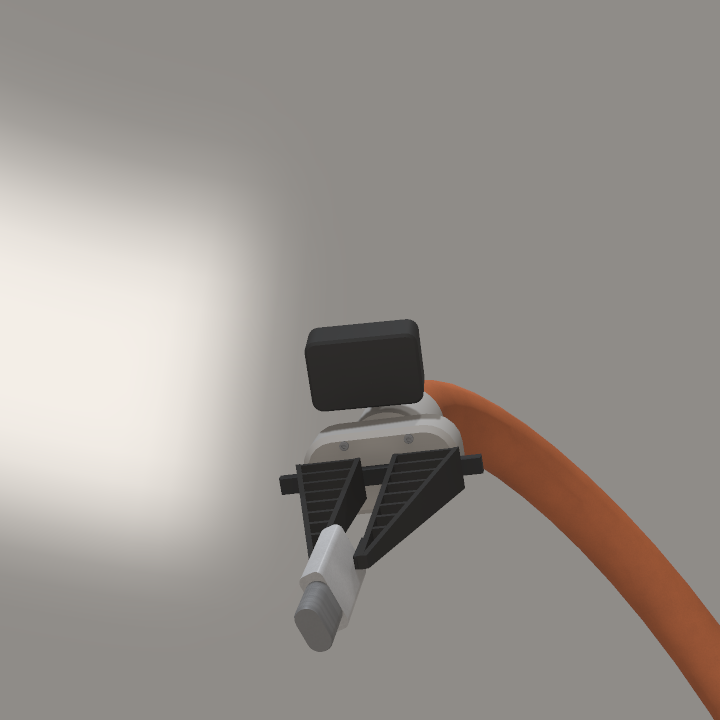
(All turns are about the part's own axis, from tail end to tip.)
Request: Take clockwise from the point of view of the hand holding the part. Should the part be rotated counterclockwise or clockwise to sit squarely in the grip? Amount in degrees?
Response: counterclockwise, 20°
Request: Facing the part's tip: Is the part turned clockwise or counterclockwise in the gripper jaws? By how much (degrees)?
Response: counterclockwise, 20°
